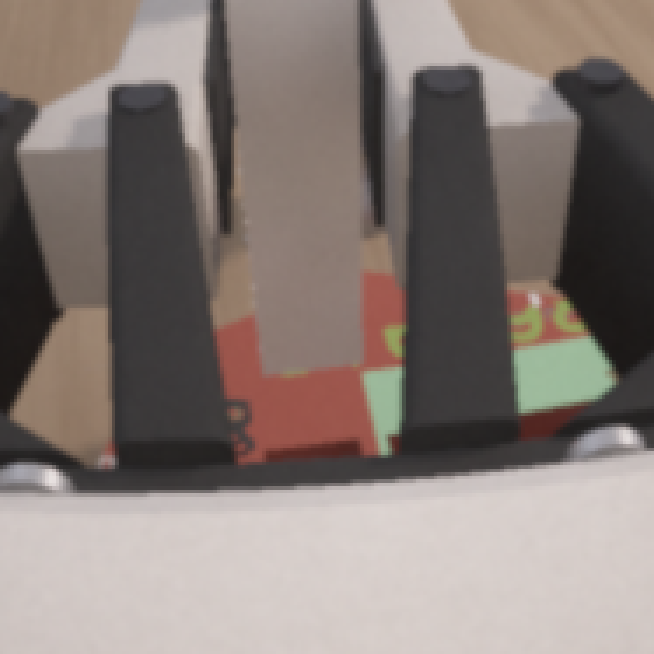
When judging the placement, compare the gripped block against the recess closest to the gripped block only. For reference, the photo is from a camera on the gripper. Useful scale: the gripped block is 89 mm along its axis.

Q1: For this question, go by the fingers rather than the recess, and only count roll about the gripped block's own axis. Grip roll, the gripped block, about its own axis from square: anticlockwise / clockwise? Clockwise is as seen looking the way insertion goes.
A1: anticlockwise

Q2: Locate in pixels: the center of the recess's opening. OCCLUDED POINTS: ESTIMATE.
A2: [314, 461]

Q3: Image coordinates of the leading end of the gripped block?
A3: [310, 358]

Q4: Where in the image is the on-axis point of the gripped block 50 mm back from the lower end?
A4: [295, 95]

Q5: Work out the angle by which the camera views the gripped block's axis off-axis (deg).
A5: 42°

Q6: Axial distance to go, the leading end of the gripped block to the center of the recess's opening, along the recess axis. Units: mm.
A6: 29 mm

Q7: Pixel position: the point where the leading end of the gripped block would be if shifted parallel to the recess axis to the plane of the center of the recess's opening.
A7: [317, 462]

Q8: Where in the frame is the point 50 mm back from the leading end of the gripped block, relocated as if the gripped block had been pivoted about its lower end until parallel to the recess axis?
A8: [294, 95]
